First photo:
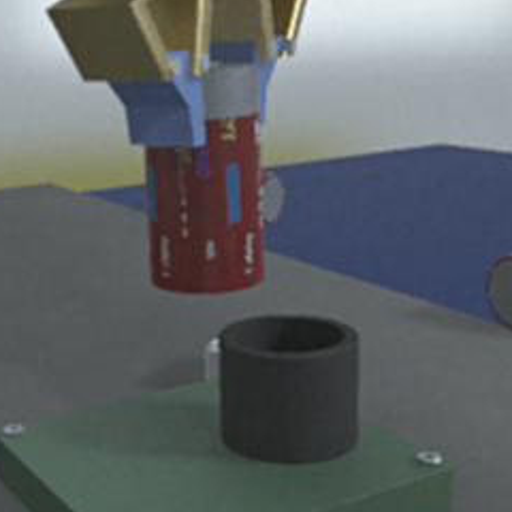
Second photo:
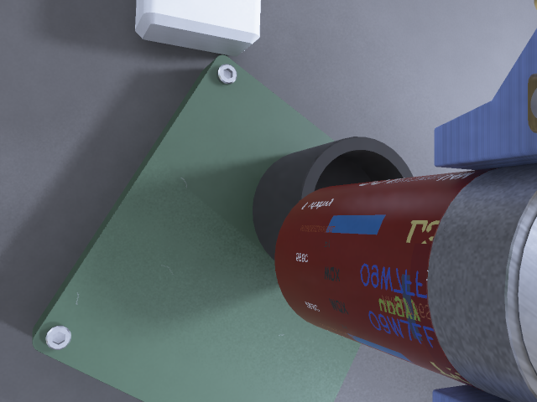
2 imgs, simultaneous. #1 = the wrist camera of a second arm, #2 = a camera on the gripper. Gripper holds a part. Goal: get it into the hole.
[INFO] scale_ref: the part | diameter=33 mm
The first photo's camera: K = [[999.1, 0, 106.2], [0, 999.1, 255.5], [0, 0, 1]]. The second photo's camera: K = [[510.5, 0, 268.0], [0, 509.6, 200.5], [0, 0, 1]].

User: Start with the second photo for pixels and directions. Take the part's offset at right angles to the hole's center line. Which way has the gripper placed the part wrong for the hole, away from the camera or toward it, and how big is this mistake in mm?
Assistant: Toward the camera, 19.7 mm.
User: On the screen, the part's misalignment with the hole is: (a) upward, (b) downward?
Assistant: (b) downward
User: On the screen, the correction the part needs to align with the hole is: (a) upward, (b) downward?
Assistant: (a) upward
